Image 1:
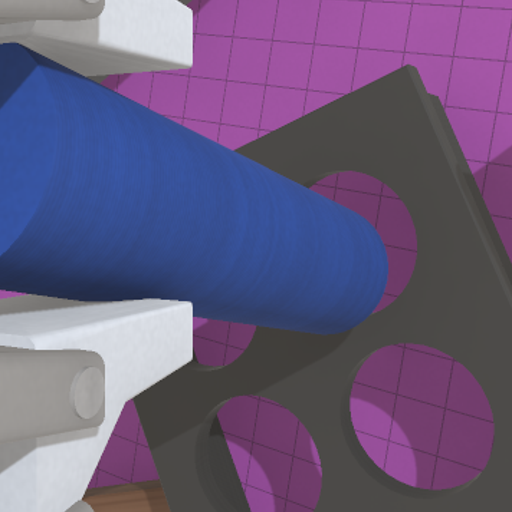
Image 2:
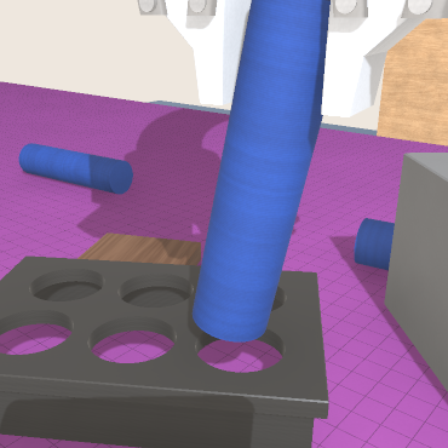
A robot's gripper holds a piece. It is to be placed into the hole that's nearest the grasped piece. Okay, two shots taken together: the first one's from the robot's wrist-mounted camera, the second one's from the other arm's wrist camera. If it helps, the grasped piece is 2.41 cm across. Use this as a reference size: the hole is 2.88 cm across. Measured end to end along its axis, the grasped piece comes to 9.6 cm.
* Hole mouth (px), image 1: [343, 244]
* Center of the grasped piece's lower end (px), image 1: [324, 269]
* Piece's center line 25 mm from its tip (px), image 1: [268, 251]
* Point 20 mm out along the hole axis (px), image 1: [303, 250]
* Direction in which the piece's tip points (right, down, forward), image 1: [0.51, 0.19, 0.84]
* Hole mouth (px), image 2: [240, 345]
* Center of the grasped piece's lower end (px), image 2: [229, 317]
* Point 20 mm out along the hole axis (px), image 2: [241, 290]
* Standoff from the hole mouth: 9 mm
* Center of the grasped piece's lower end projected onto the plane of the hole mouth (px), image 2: [229, 341]
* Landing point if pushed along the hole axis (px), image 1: [341, 265]

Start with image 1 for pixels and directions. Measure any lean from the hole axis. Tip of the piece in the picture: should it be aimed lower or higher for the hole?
higher

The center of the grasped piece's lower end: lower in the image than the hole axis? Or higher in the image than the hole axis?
Lower

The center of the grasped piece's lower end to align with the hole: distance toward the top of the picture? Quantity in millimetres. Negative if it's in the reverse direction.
4

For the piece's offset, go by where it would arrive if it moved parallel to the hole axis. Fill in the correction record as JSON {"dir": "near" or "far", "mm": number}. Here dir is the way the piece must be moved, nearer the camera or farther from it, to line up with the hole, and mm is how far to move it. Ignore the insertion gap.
{"dir": "near", "mm": 1}

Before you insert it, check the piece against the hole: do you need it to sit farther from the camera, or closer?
Closer
